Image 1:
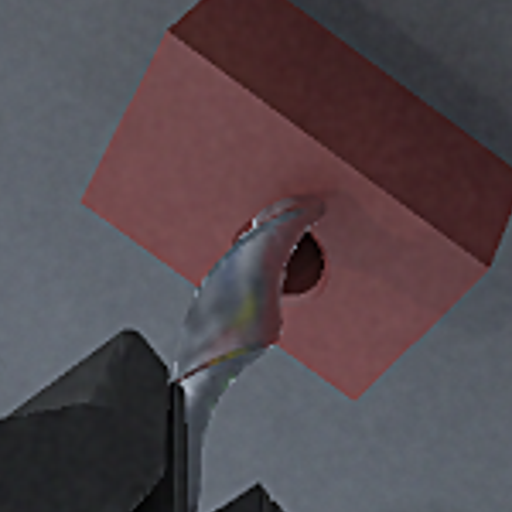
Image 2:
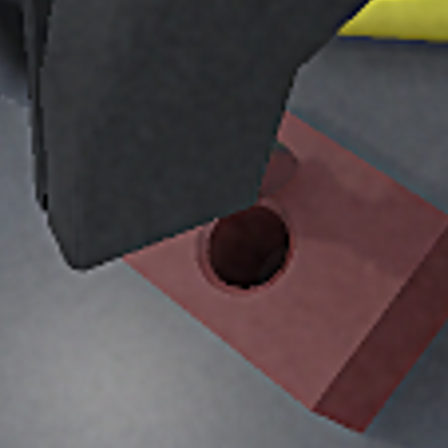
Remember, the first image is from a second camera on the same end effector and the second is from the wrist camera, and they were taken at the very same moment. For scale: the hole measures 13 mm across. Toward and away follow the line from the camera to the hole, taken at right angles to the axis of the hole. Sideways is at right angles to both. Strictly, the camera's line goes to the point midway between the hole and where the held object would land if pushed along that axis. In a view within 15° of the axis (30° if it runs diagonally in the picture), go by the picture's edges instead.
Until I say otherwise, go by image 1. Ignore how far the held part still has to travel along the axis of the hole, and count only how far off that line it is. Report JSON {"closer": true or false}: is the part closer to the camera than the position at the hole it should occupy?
{"closer": true}
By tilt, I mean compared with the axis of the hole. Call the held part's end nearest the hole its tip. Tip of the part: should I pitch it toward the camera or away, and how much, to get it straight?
Away, 5°
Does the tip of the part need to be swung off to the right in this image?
Yes.
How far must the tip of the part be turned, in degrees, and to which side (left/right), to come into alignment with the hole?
5 degrees, right
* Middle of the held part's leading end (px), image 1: (289,216)
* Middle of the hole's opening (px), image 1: (279,263)
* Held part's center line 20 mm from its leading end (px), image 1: (242,306)
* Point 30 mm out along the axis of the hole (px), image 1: (200,380)
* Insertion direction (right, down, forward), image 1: [0.42, -0.63, 0.65]
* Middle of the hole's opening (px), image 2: (244,243)
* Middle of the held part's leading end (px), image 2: (261,179)
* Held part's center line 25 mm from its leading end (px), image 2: (199,141)
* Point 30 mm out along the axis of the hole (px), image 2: (162,181)
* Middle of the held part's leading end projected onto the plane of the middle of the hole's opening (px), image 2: (266,183)
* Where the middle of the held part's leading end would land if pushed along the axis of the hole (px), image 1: (293,209)
